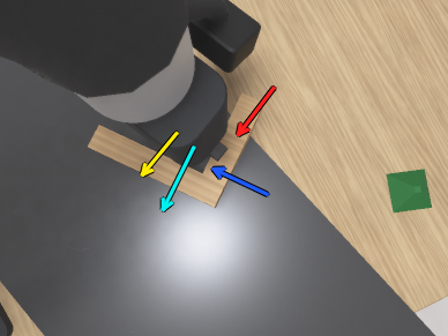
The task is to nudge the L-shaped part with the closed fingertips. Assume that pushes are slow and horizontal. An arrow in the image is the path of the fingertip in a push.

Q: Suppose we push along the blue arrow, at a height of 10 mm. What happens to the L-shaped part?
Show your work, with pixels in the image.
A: The push goes from (267, 194) to (213, 169).
In the image, it goes mostly left.
The center of mass is at (188, 157).
The push's line passes through the center of mass.
Pushing left, through the center of mass, slides it with almost no turn.
Answer: It slides along with almost no turn.
